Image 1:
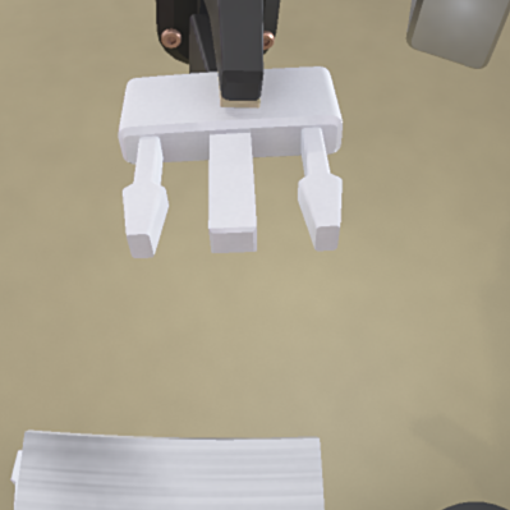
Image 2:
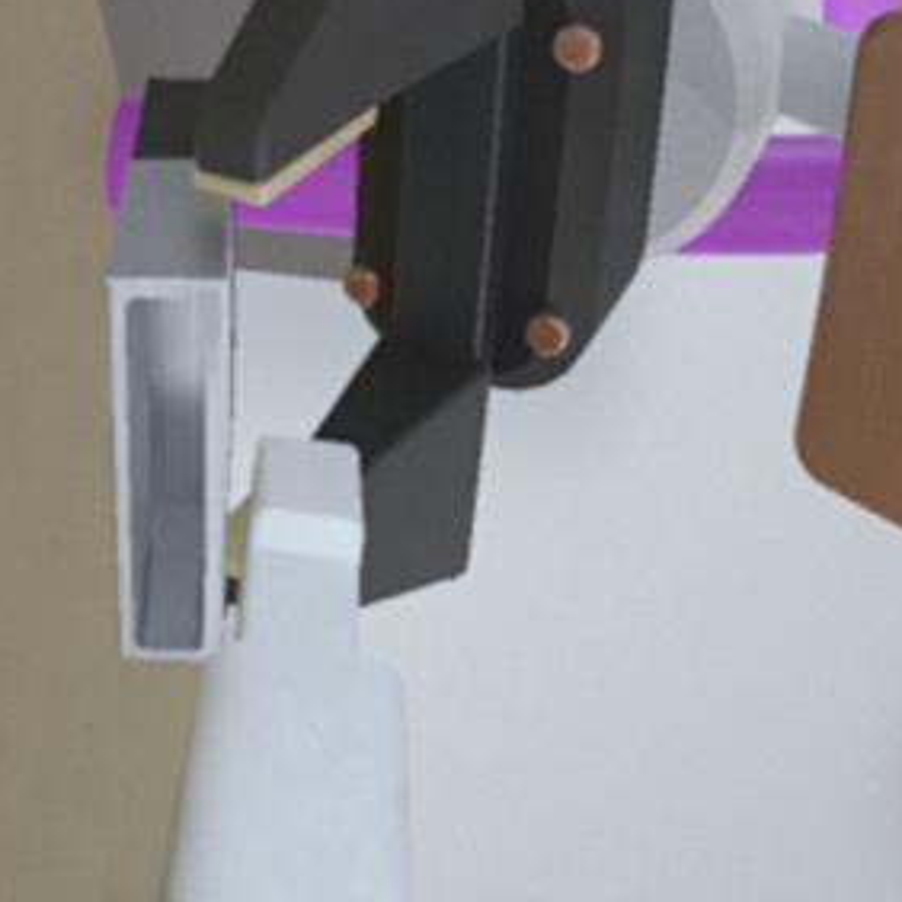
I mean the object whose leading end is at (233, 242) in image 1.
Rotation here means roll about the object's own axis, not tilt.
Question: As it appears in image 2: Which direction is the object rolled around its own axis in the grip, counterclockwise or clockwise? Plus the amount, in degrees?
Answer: 7° clockwise

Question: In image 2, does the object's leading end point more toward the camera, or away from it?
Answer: Away

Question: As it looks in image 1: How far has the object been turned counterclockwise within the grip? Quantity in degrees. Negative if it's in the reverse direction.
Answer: 7

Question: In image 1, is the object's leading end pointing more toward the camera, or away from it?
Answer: Toward
